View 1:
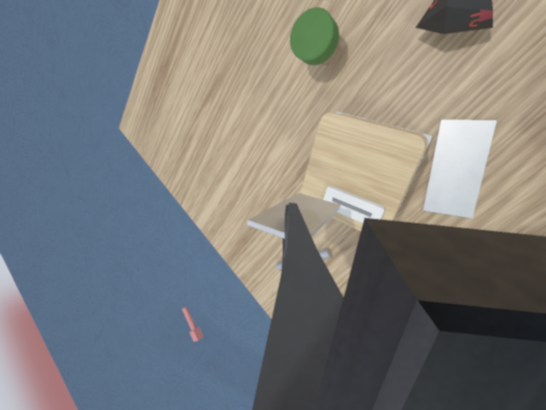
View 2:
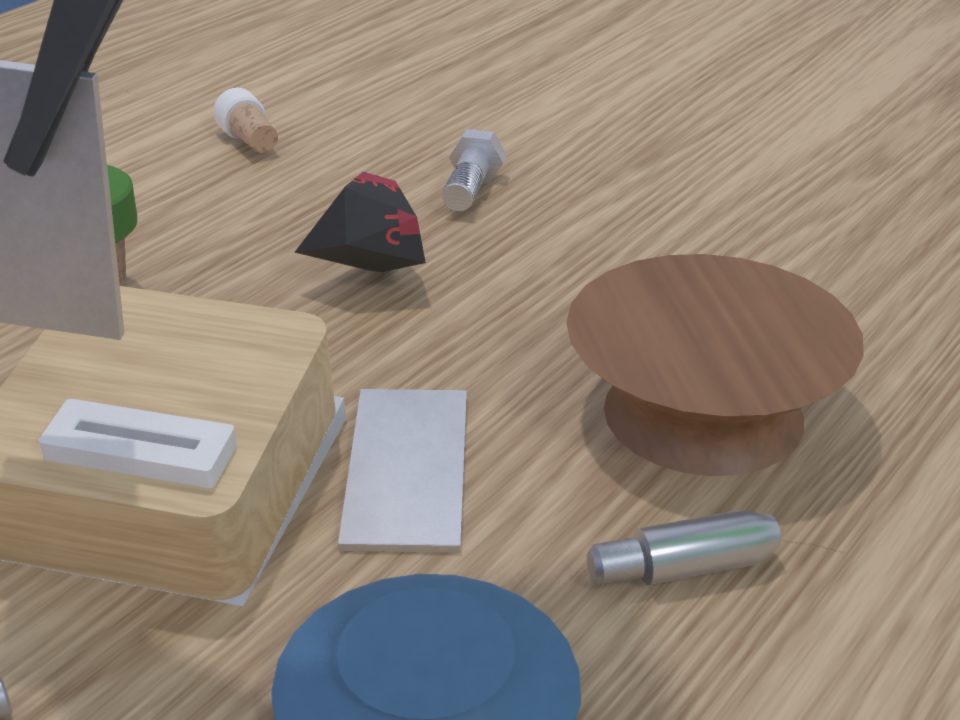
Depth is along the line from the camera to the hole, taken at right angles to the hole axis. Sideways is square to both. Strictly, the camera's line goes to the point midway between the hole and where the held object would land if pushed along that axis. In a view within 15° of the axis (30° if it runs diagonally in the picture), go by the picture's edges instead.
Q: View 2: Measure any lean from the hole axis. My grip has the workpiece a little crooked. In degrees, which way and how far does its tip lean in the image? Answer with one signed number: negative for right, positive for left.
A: 6°

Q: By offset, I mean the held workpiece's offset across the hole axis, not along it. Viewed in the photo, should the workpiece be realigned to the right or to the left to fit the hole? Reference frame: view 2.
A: Right

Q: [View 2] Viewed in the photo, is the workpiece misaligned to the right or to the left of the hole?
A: Left

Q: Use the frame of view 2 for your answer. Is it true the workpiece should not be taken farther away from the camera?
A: Yes

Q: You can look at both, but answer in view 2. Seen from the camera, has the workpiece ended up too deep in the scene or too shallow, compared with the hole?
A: Too deep

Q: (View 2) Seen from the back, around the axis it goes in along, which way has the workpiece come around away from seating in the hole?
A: Counterclockwise
